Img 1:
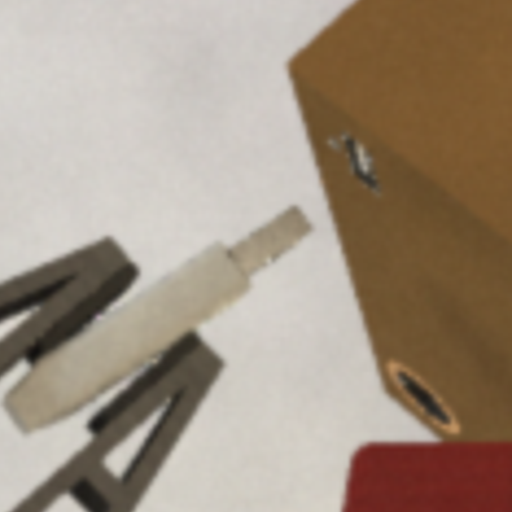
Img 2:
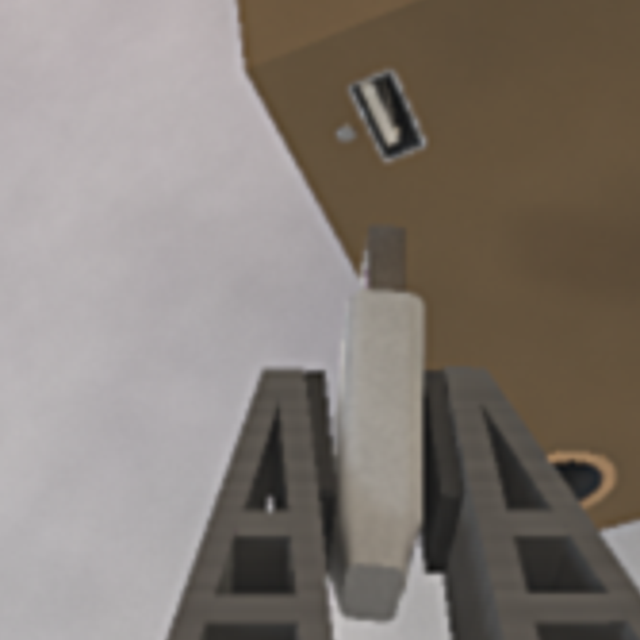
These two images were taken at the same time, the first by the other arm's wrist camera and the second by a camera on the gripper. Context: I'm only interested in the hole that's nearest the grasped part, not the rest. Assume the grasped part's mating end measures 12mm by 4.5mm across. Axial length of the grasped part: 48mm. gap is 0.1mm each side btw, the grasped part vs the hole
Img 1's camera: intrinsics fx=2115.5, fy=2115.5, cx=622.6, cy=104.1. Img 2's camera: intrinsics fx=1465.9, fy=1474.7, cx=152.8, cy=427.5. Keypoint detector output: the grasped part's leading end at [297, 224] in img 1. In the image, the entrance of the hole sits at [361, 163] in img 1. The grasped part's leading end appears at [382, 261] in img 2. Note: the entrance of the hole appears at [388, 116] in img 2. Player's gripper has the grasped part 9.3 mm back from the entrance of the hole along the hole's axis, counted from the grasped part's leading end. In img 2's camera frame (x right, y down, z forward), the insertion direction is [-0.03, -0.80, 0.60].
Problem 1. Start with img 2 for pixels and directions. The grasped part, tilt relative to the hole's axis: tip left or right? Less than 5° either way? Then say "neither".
right
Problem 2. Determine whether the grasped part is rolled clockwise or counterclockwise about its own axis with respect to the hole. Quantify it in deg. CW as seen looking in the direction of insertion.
25° clockwise
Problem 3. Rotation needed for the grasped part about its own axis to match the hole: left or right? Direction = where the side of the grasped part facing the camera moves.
left
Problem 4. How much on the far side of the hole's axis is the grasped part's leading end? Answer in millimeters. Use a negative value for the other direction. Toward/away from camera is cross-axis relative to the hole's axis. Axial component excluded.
14.0
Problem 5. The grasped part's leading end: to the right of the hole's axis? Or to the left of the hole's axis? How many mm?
3.7 mm left
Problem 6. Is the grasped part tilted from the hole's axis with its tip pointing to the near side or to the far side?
far side
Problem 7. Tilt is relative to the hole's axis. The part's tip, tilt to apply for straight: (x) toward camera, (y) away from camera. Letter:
x
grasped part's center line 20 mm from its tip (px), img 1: [182, 301]
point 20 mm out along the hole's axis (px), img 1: [259, 260]
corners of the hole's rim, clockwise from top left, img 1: [344, 132], [368, 152], [379, 194], [355, 175]
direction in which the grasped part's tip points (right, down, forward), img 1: [0.74, -0.52, 0.42]
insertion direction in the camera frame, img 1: [0.66, -0.65, 0.37]
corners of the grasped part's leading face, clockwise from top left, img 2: [368, 223], [407, 226], [395, 298], [358, 295]
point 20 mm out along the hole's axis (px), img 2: [412, 241]
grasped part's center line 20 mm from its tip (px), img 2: [378, 386]
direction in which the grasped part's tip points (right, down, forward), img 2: [0.12, -0.76, 0.63]
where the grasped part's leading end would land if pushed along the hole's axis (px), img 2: [372, 207]
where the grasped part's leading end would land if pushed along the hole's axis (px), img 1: [342, 181]
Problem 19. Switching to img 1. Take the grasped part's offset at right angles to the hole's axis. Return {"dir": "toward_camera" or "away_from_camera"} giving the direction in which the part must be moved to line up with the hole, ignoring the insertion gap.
{"dir": "toward_camera"}
